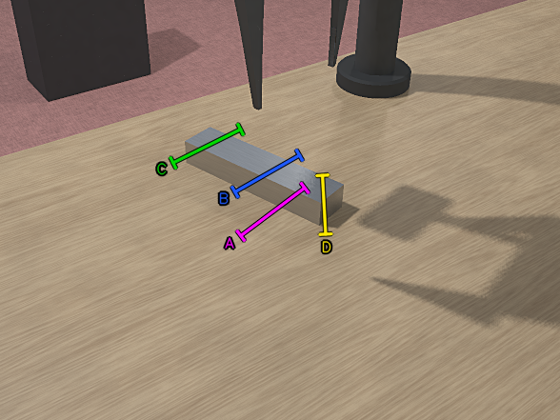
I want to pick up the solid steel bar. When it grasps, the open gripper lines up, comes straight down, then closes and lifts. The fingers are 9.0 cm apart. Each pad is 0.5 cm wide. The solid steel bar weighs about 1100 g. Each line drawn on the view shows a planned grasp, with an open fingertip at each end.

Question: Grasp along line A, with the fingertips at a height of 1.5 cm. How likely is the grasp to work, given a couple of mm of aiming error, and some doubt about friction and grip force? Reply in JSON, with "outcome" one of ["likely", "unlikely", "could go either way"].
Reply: {"outcome": "unlikely"}
